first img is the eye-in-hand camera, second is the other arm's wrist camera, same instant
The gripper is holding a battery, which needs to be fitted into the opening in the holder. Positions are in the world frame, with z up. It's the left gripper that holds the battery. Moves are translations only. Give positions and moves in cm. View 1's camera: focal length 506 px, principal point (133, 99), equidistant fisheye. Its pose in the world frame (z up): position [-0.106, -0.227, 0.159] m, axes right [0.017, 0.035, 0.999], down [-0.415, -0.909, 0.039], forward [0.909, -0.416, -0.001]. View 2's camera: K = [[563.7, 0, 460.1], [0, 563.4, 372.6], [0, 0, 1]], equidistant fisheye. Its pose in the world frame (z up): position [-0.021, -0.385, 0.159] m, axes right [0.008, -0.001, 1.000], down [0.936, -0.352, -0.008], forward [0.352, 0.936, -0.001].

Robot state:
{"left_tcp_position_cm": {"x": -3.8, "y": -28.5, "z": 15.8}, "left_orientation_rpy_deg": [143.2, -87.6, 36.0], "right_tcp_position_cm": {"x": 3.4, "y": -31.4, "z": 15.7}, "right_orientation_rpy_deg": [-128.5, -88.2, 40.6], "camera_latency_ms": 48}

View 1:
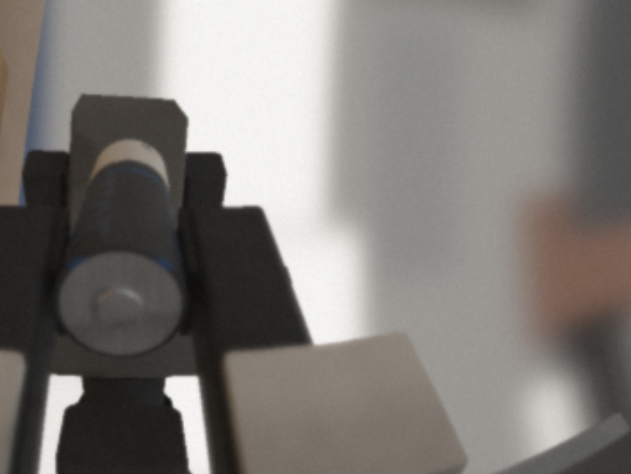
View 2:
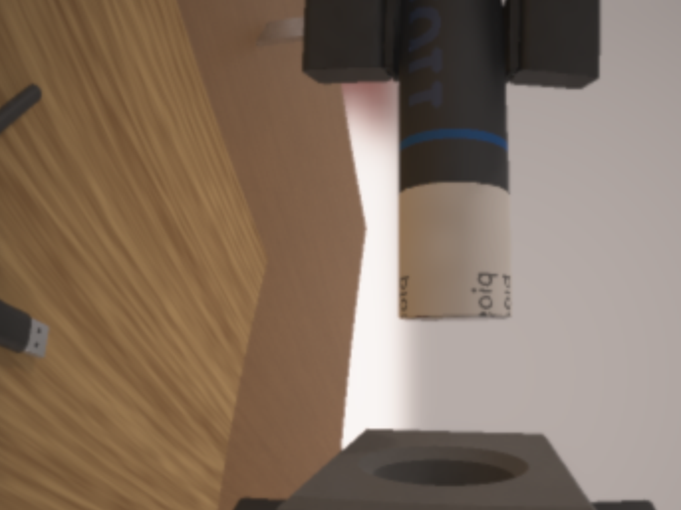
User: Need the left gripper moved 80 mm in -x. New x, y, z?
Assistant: {"x": -11.8, "y": -28.5, "z": 15.8}
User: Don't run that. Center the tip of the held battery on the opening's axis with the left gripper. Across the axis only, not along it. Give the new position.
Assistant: {"x": -4.2, "y": -29.9, "z": 15.7}
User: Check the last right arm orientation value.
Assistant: [-128.5, -88.2, 40.6]
